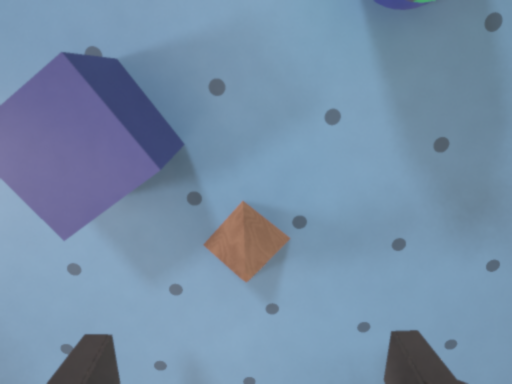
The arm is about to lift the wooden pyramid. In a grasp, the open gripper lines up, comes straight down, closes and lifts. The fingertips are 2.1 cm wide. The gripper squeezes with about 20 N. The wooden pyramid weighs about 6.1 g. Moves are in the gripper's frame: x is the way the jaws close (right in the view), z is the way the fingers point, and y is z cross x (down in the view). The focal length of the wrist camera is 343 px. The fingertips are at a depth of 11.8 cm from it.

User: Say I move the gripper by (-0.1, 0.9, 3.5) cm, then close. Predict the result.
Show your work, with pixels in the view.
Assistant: Open fingertips: (145, 313) and (352, 311)
Their height above the table: 1.9 cm
Way in: clear.
Between the pads: nothing. They close 0.6 cm to the side of it.
Answer: The fingers miss it, and close on air.
